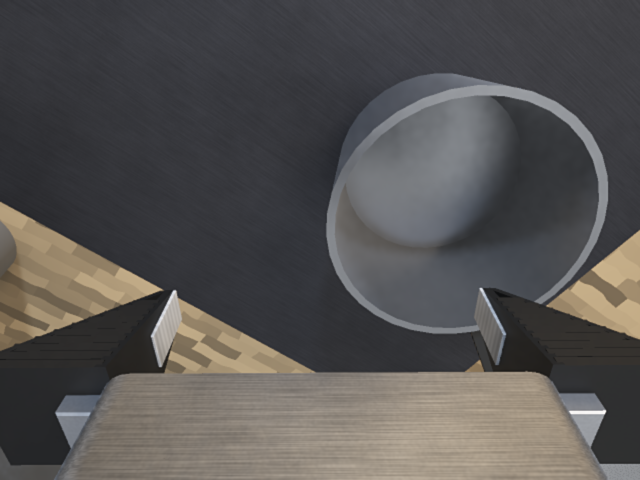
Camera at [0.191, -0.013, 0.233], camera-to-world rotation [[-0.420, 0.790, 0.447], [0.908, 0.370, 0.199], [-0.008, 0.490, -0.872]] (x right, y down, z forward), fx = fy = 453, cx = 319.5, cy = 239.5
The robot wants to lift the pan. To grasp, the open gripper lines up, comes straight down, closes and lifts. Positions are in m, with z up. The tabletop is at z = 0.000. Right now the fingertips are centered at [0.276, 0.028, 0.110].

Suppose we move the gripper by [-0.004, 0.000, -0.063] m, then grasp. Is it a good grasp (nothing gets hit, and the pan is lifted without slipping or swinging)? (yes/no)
yes

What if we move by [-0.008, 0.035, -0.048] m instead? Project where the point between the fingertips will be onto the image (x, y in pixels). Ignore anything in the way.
[407, 251]

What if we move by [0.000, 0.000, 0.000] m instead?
[326, 304]

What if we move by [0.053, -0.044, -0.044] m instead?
[191, 295]

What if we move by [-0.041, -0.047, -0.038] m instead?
[255, 108]

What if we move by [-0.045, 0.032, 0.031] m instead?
[522, 291]

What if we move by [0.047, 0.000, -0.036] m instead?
[283, 329]

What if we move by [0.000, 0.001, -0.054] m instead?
[327, 229]

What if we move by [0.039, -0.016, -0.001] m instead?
[243, 362]
